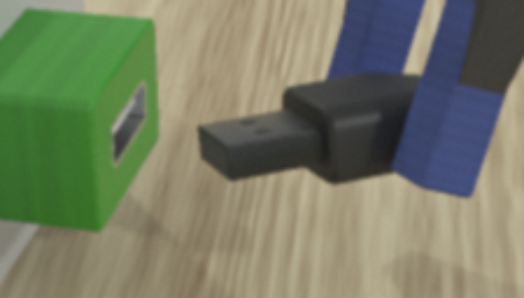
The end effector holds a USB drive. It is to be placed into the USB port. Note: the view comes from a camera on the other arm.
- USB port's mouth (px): [129, 123]
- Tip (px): [212, 153]
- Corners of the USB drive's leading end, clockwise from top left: [196, 124], [225, 146], [229, 183], [199, 159]
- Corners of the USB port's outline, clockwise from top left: [143, 82], [144, 117], [114, 164], [112, 128]
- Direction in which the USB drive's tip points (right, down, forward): [-0.97, 0.19, -0.18]
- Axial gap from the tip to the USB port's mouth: 0.0100 m
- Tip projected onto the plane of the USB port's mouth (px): [133, 144]
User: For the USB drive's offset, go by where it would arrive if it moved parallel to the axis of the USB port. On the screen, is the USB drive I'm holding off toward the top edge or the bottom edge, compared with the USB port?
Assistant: bottom
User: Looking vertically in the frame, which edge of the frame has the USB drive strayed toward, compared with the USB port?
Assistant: The bottom edge
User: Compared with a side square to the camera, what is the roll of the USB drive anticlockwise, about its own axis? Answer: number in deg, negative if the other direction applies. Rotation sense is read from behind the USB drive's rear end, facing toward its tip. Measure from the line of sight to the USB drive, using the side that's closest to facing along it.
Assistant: 16
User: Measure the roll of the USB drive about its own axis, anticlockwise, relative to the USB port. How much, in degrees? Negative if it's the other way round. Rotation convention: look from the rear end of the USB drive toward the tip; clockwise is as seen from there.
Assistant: -14
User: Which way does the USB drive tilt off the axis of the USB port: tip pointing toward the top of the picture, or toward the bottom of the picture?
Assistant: Down
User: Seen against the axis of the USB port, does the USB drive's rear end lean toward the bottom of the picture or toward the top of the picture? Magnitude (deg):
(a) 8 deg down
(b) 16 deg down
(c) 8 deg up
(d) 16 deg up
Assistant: d
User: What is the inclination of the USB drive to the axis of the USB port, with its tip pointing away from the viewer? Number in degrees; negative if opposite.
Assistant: -29
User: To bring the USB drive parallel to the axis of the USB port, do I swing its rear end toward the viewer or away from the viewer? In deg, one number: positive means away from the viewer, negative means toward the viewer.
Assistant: -29
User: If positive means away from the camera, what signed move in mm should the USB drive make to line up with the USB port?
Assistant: -2.7 mm
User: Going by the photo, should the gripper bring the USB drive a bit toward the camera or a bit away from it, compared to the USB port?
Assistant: A bit toward the camera, 2.7 mm.
